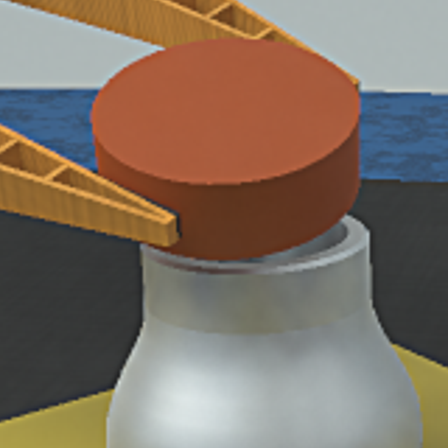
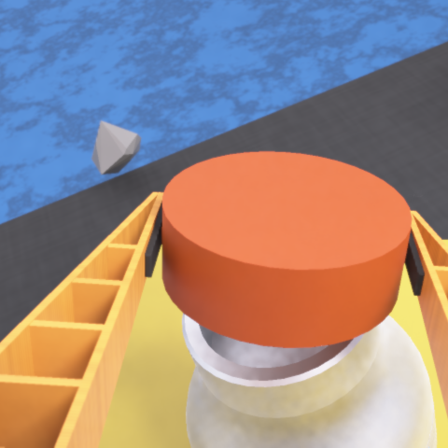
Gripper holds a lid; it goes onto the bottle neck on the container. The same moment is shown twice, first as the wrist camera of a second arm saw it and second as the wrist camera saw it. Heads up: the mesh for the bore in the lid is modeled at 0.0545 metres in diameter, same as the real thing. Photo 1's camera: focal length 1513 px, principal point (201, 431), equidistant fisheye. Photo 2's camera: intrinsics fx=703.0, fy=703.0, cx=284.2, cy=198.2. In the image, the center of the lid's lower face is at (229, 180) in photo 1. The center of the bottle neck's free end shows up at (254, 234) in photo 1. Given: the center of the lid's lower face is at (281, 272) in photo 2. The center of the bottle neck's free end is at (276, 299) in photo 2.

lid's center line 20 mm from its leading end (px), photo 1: (225, 106)
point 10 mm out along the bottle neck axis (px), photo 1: (252, 192)
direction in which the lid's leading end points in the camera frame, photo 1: [0.06, 0.70, 0.71]
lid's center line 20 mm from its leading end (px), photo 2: (287, 202)
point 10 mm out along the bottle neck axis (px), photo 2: (268, 274)
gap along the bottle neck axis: 13.3 mm
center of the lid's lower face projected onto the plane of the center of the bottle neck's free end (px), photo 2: (291, 307)
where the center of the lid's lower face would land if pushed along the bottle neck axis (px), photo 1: (232, 236)
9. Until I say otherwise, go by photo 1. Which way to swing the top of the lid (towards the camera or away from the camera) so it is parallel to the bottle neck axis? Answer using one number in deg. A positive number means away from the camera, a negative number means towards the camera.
21
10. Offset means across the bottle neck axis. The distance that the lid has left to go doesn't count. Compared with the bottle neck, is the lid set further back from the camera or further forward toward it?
Further forward
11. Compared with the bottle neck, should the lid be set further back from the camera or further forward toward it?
Further back
